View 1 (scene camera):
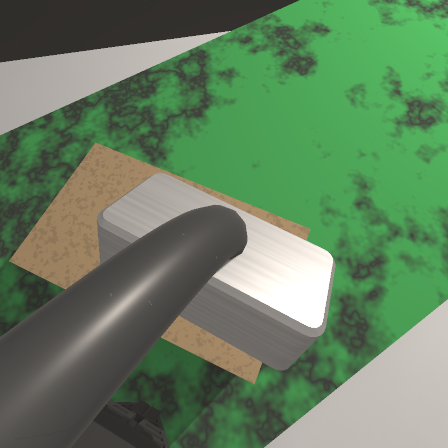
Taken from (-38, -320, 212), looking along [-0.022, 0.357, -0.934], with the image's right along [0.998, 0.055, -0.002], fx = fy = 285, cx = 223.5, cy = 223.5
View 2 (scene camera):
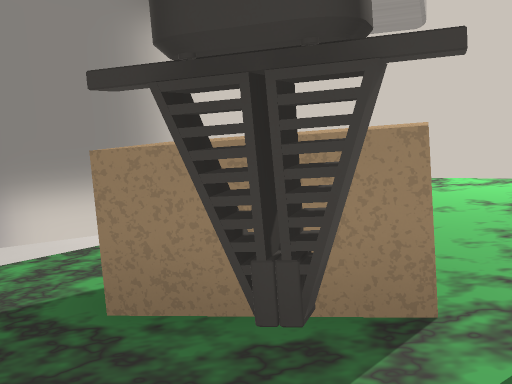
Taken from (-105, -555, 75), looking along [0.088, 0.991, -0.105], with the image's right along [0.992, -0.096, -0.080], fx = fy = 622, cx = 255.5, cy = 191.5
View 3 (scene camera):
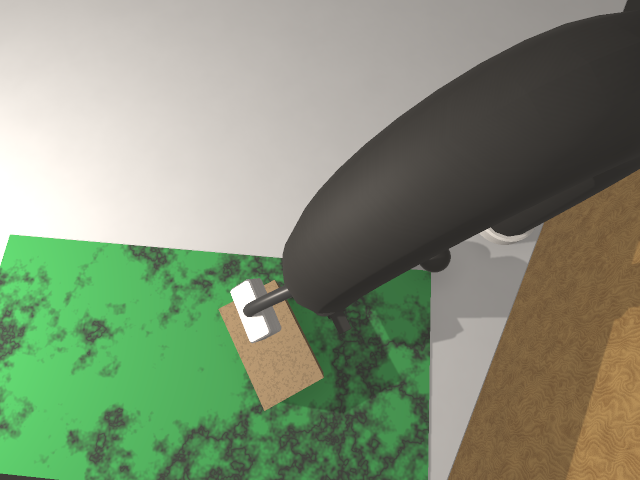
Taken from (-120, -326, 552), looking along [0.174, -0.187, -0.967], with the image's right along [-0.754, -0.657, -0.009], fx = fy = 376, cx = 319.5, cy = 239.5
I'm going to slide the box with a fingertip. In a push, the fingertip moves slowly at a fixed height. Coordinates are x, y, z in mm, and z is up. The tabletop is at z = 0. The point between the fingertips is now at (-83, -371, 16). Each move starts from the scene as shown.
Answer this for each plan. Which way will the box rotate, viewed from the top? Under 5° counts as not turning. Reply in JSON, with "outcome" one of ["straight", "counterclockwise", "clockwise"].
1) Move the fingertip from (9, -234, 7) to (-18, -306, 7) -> {"outcome": "clockwise"}
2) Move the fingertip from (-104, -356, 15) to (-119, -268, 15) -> {"outcome": "clockwise"}
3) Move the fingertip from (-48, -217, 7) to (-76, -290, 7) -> {"outcome": "straight"}
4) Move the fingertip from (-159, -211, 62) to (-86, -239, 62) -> {"outcome": "clockwise"}
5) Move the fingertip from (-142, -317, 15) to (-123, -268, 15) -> {"outcome": "clockwise"}
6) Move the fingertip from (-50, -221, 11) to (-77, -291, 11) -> {"outcome": "straight"}
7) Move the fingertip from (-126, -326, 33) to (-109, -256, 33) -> {"outcome": "clockwise"}
